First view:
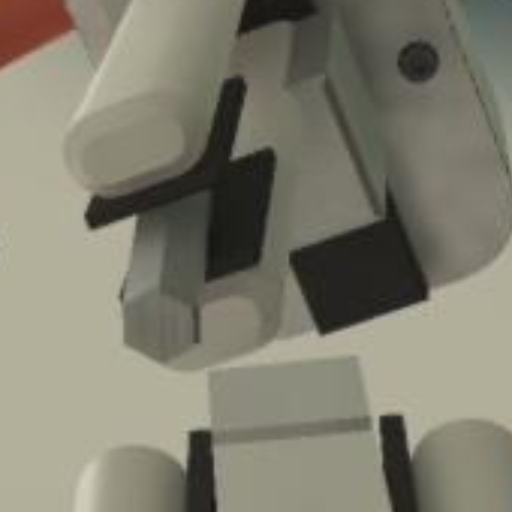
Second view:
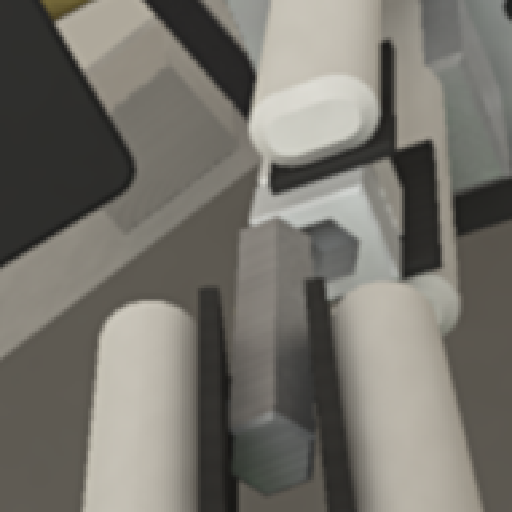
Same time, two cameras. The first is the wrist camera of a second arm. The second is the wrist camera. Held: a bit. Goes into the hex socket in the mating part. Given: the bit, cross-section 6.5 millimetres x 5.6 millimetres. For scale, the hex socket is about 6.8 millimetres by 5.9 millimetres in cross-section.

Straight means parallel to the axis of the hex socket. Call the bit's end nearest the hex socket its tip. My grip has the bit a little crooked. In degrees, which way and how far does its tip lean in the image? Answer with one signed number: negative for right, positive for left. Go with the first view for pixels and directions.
3°
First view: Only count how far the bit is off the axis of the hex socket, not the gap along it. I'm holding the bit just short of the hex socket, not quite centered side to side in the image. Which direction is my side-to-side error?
Leftward.
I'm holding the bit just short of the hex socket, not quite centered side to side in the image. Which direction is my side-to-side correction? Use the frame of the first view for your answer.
Rightward.
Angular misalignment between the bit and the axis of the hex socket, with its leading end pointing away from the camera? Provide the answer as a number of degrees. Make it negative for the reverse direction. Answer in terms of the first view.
-2
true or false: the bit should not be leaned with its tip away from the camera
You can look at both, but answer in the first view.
false
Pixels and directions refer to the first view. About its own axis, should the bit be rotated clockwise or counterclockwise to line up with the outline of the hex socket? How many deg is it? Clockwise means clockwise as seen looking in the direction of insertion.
4° clockwise
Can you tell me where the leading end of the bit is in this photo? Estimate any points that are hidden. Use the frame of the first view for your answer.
(160, 326)
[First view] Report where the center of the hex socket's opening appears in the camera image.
(289, 432)
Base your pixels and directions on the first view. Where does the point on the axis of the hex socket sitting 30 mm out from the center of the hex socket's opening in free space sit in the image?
(263, 251)
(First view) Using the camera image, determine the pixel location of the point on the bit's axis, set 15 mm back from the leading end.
(169, 253)
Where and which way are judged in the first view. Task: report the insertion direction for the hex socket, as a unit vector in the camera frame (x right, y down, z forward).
[-0.03, 0.38, -0.93]
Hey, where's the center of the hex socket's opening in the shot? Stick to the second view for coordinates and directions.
(324, 251)
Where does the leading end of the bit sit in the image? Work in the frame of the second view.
(274, 250)
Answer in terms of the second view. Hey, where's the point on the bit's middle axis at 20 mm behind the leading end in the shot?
(272, 371)
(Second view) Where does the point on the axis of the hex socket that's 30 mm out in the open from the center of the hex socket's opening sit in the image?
(306, 410)
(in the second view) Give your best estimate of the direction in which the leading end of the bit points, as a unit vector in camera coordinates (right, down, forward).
[0.12, -0.34, 0.93]
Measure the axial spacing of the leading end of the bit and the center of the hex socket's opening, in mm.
17.6
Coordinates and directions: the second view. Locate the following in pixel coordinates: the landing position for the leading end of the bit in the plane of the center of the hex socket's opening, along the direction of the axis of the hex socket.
(287, 172)
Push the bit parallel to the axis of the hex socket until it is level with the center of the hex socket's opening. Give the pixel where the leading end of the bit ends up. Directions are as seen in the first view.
(163, 441)
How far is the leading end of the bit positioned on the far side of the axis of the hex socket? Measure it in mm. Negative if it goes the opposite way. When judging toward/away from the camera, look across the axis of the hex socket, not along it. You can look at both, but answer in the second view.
-7.1
